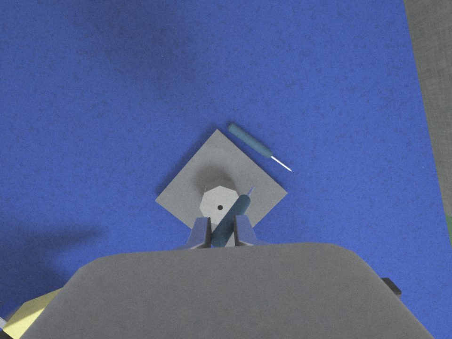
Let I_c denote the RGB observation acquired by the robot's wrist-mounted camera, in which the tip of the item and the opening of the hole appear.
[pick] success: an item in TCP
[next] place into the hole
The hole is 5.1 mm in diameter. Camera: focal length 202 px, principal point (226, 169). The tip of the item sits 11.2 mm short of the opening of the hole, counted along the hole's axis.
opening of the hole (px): (220, 207)
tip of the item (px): (254, 185)
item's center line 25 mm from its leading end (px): (246, 197)
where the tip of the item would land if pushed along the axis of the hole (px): (252, 182)
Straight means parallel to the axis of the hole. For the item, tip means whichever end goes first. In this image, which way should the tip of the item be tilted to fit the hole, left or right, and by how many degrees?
Left, 22 degrees
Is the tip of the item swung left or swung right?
It's swung right.
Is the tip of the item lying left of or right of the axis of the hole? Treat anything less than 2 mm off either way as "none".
right
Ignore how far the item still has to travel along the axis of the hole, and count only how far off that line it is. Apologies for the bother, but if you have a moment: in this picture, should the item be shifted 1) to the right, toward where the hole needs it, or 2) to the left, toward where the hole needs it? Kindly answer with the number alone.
2
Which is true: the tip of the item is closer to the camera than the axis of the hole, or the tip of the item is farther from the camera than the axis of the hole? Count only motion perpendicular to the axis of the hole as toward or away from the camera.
closer
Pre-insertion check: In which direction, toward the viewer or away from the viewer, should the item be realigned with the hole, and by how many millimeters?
Away from the viewer, 19.1 mm
